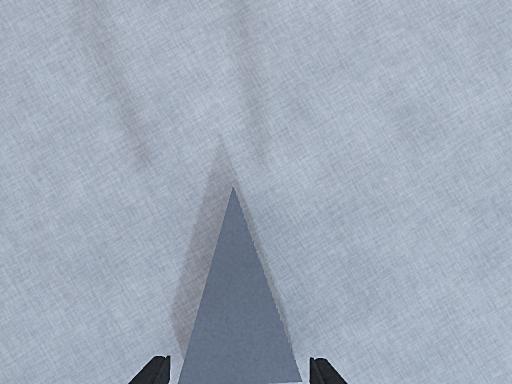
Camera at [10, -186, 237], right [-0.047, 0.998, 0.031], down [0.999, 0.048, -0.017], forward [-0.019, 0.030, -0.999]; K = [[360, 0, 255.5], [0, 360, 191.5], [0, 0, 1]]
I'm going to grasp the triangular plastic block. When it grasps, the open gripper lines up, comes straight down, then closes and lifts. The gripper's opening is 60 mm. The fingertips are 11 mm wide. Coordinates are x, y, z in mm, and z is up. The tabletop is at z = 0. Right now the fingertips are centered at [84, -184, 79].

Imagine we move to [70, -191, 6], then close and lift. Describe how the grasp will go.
It's held firmly, and lifts cleanly.
